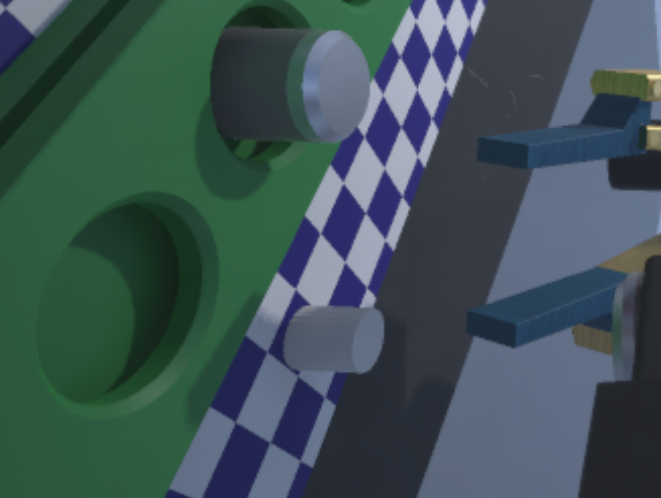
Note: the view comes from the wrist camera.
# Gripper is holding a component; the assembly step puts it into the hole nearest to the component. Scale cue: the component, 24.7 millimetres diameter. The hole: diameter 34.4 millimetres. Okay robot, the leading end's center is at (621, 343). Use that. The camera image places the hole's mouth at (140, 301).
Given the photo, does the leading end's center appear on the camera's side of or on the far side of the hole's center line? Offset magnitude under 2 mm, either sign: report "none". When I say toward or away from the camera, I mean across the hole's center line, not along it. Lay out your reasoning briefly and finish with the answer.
Leading end at (621, 343), hole at (140, 301)
Gap along the axis ≈ 84.0 mm
Pushed straight in, it lands at (171, 322)
Its miss has a component of 36.2 px away from the camera
Scale that way ≈ 4.21 px/mm
Offset = 36.2 / 4.21 = 8.6 mm
Answer: far side
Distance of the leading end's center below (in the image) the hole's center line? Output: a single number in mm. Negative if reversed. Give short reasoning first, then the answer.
Leading end at (621, 343), hole at (140, 301)
Gap along the axis ≈ 84.0 mm
Pushed straight in, it lands at (171, 322)
Its miss has a component of 19.8 px down in the image
Scale that way ≈ 5.94 px/mm
Offset = 19.8 / 5.94 = 3.3 mm
Answer: +3.3
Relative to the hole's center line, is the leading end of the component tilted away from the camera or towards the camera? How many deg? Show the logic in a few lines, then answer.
If it were straight, the component would be seen about 81° from end-on
It's seen about 81° from end-on
Its rear end leans 81 - 81 = 0°
Answer: 0 degrees
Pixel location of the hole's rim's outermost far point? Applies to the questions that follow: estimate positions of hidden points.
(208, 305)
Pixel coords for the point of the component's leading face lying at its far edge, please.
(630, 343)
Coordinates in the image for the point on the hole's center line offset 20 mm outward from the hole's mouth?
(251, 306)
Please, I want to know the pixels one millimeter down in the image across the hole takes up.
6.1
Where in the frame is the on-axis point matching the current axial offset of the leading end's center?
(615, 323)
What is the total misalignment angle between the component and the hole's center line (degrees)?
7
